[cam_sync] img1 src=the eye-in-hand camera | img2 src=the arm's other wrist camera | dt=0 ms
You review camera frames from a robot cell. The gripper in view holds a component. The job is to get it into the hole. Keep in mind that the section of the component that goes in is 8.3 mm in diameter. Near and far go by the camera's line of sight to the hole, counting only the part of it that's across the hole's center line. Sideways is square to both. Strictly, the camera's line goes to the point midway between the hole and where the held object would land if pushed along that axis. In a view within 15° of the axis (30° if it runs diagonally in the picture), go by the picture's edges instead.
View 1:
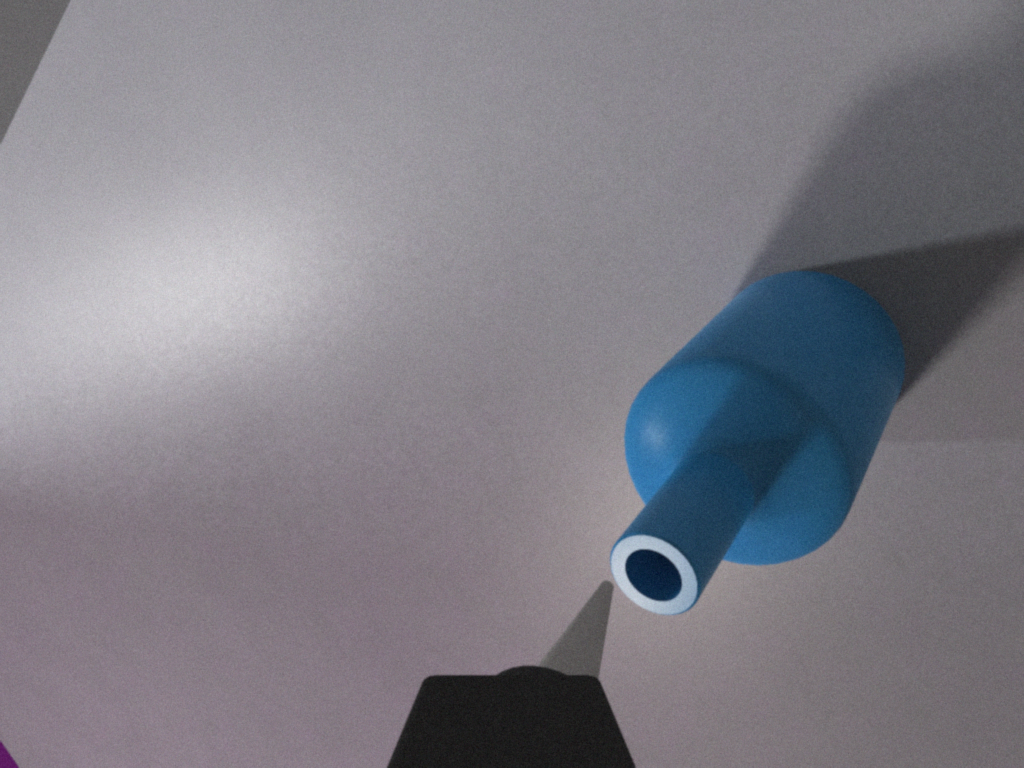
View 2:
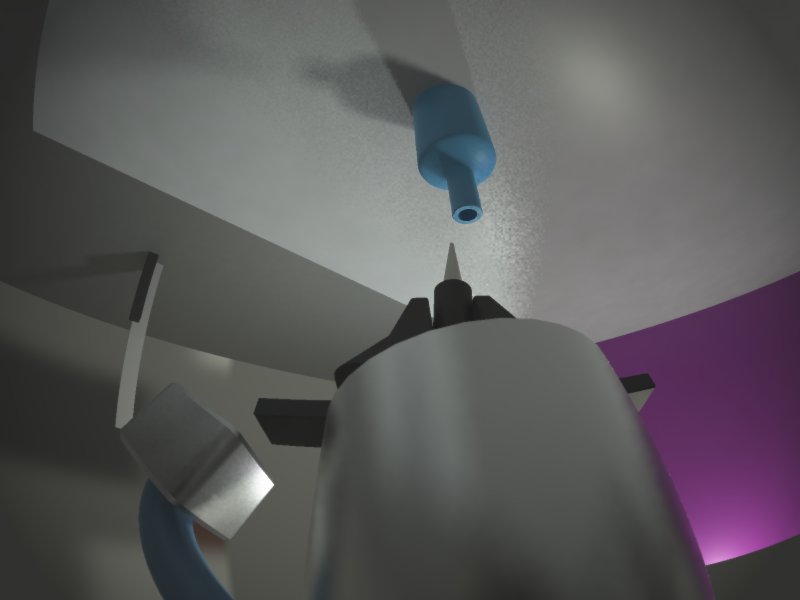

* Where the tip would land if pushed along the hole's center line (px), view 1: (655, 523)
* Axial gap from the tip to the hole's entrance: 15.4 mm
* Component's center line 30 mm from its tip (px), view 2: (453, 301)
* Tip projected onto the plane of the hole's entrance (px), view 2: (447, 215)
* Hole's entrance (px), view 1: (653, 575)
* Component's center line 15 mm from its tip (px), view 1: (574, 660)
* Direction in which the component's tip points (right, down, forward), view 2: [0.08, -0.81, 0.58]

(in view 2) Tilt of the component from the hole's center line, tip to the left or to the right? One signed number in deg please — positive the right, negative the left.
3.3

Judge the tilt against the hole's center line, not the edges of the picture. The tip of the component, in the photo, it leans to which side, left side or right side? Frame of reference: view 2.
right

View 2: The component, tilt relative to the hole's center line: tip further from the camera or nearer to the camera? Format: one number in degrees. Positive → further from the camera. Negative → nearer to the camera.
12.6

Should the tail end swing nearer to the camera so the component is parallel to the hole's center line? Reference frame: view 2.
No
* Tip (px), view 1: (607, 586)
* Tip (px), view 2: (451, 243)
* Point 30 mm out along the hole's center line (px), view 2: (477, 273)
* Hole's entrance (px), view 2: (467, 215)
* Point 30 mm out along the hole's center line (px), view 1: (552, 719)
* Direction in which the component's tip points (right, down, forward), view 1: [0.34, -0.33, 0.88]

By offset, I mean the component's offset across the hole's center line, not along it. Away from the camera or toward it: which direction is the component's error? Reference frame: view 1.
Toward the camera.
